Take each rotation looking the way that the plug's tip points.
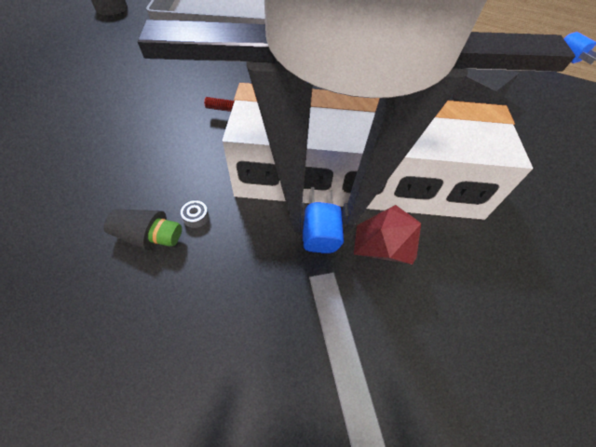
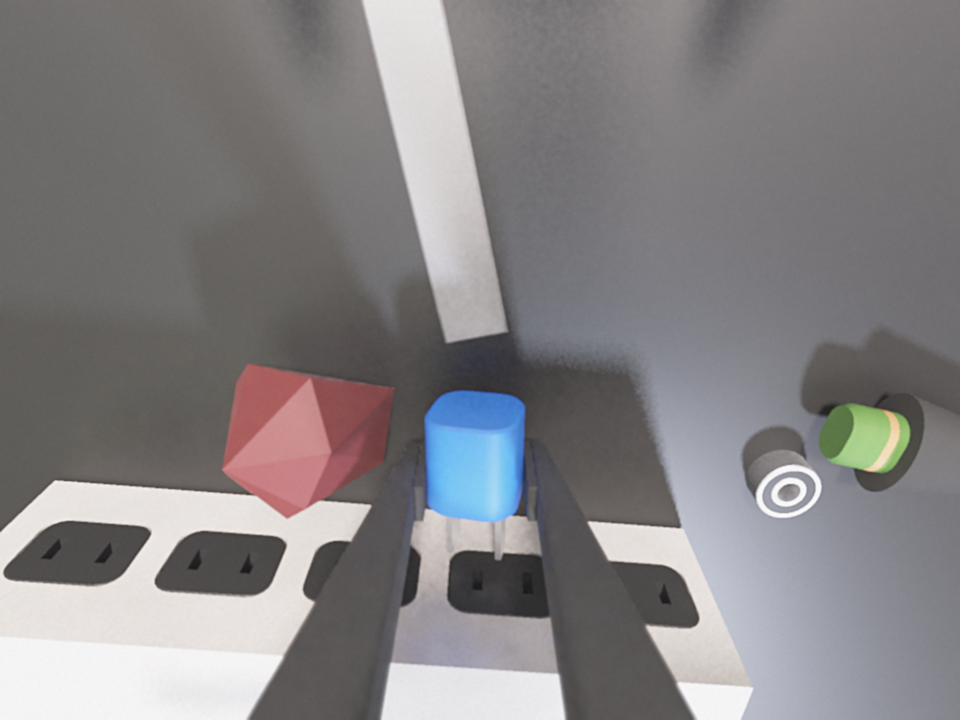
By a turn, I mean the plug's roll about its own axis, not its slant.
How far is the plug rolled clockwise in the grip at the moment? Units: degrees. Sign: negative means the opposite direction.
13
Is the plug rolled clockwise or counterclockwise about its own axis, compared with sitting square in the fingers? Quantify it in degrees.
Clockwise, 13 degrees
